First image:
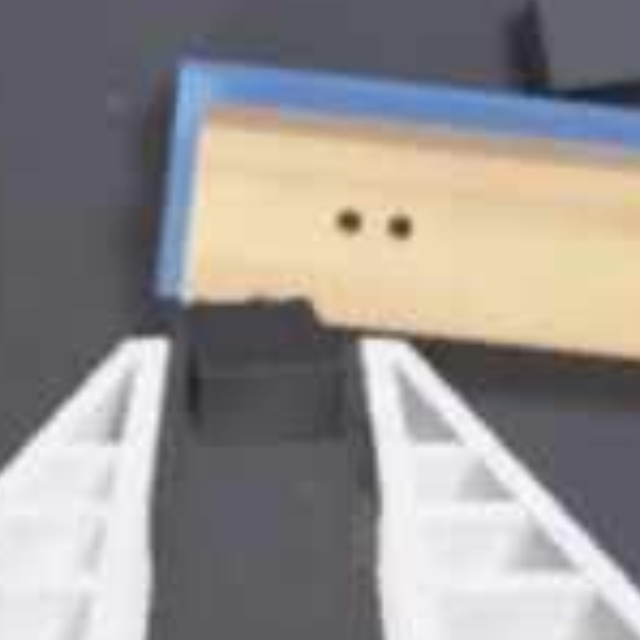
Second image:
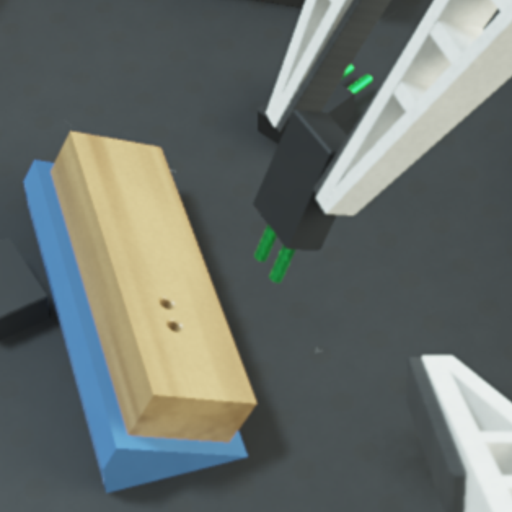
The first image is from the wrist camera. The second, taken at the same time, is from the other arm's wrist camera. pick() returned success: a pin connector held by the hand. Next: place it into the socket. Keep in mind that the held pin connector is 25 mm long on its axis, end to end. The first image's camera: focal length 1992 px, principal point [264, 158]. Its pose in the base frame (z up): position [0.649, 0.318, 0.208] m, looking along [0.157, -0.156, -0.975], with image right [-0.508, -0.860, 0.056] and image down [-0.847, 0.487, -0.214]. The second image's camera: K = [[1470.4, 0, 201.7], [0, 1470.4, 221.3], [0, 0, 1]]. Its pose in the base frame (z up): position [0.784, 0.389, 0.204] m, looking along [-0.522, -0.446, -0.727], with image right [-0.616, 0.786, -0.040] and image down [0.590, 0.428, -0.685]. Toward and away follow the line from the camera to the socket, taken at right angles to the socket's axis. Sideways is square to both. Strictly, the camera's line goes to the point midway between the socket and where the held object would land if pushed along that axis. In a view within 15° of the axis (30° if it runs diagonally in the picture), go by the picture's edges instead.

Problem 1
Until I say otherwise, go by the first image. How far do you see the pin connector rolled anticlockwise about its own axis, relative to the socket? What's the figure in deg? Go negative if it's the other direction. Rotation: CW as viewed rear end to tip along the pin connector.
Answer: 6.7

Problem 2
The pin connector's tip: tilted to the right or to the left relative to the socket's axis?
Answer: Left

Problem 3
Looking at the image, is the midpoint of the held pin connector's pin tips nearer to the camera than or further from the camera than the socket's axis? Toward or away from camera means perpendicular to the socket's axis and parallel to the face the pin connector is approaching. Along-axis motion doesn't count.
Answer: Nearer

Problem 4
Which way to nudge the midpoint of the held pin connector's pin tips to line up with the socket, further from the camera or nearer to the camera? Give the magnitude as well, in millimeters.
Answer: Further, 2.0 mm
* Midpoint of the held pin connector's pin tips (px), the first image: [230, 306]
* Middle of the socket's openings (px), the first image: [375, 226]
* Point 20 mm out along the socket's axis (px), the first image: [387, 295]
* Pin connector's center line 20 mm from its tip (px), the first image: [262, 384]
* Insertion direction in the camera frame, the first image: [0.00, -0.28, 0.96]
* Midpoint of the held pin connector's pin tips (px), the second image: [267, 268]
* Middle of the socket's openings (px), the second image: [170, 314]
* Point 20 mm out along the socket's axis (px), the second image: [222, 229]
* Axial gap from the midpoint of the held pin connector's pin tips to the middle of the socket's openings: 25.7 mm
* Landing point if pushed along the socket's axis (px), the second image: [195, 378]
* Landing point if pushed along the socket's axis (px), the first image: [234, 215]
